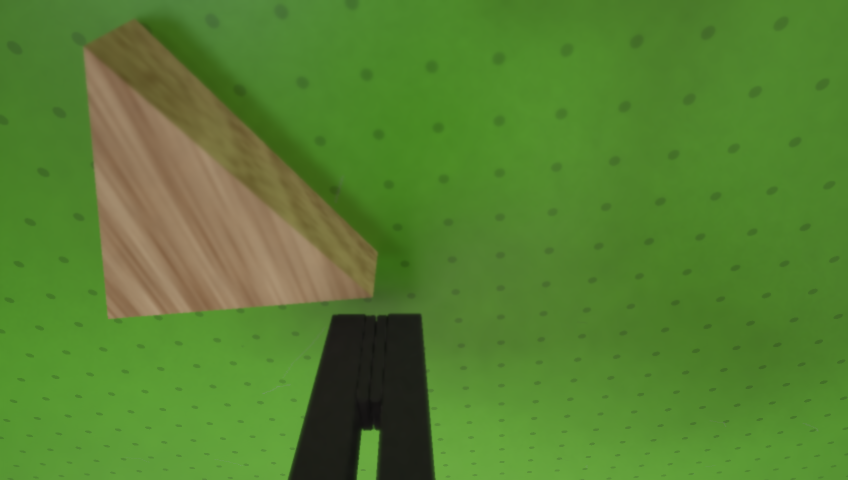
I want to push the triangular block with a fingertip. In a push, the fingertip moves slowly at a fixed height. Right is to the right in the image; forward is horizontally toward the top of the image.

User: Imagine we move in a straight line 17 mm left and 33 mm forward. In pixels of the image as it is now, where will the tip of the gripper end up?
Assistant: (264, 210)

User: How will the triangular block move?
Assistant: It slides, and turns counterclockwise by about 30° (seen from above).
